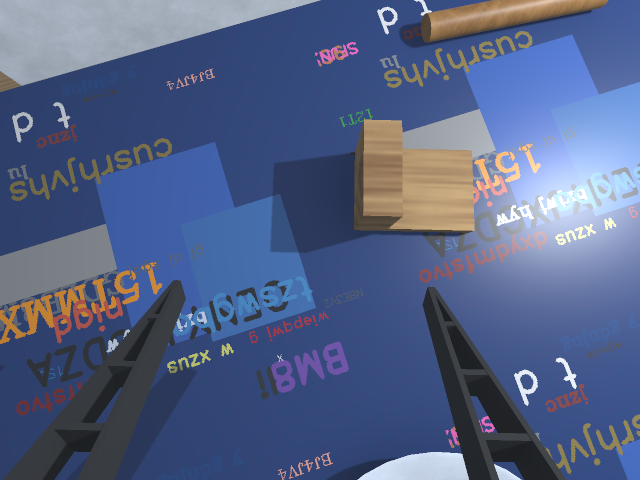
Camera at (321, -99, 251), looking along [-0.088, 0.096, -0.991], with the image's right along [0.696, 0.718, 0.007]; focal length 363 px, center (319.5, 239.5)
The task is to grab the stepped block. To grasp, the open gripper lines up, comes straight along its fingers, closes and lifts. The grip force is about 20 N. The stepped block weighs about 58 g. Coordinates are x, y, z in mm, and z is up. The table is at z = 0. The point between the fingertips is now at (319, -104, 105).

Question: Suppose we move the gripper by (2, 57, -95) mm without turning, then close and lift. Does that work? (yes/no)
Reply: no
